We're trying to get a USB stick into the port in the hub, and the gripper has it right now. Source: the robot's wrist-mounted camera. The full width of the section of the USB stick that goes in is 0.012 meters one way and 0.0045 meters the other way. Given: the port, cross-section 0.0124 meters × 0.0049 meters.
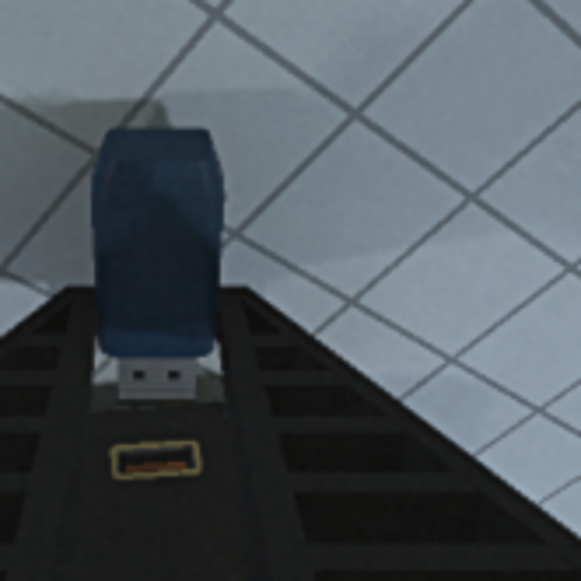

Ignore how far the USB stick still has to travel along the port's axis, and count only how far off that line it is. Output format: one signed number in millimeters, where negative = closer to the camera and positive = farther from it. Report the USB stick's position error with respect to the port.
5.4
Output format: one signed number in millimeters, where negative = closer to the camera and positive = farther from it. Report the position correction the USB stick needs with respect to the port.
-5.4
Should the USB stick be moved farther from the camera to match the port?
No
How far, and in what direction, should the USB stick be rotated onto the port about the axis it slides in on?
5 degrees counterclockwise
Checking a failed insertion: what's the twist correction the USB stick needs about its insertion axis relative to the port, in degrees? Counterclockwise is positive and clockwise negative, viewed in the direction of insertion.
5°
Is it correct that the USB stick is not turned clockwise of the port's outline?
No
